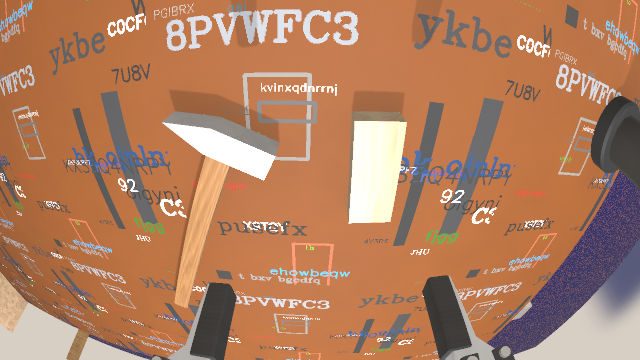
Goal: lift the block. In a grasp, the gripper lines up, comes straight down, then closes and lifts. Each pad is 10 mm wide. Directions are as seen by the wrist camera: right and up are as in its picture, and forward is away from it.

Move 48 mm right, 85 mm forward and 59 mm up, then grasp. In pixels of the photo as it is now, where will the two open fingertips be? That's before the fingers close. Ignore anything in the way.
(332, 168) and (442, 164)

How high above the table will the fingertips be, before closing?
8 mm

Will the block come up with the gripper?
Yes
